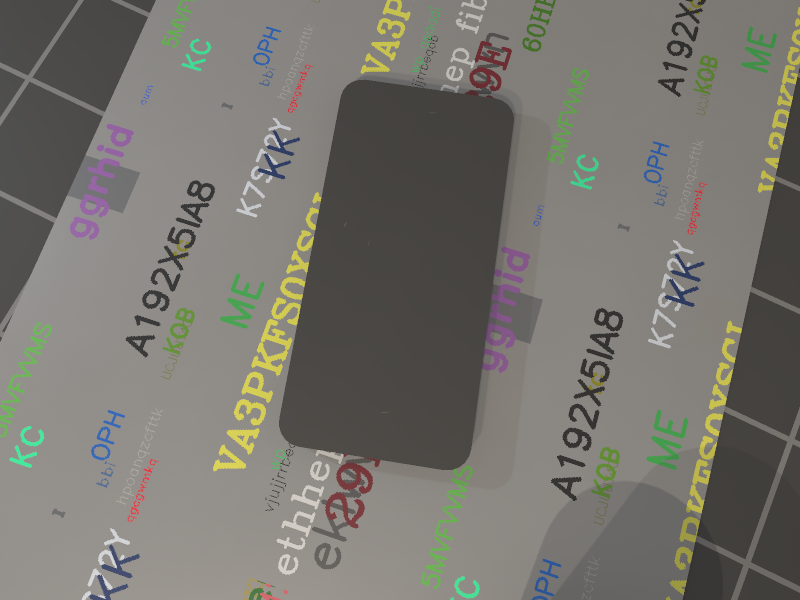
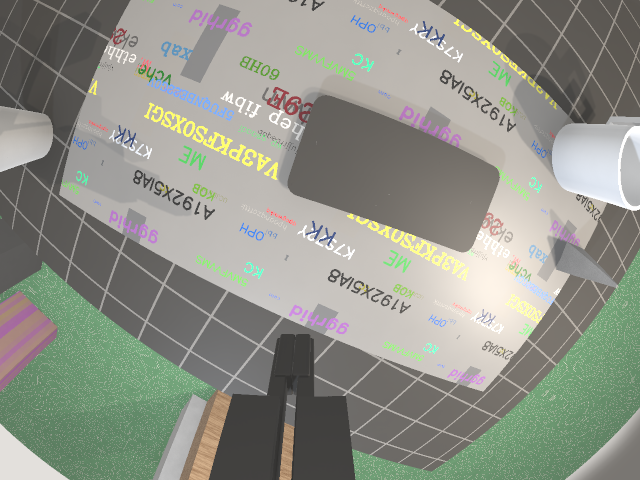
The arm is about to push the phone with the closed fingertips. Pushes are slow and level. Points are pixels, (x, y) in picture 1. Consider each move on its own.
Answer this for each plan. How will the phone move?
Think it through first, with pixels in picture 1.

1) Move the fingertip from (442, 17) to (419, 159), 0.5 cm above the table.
Center of mass: (402, 265)
The line of the push goes through the center of mass.
That leaves almost no lever to turn it.
Answer: It slides along with almost no turn.

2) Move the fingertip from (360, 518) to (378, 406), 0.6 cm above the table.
Center of mass: (402, 265)
The line of the push goes through the center of mass.
That leaves almost no lever to turn it.
Answer: It slides along with almost no turn.

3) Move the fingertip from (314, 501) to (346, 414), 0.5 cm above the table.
Center of mass: (402, 265)
The line of the push goes through the center of mass.
That leaves almost no lever to turn it.
Answer: It slides along with almost no turn.
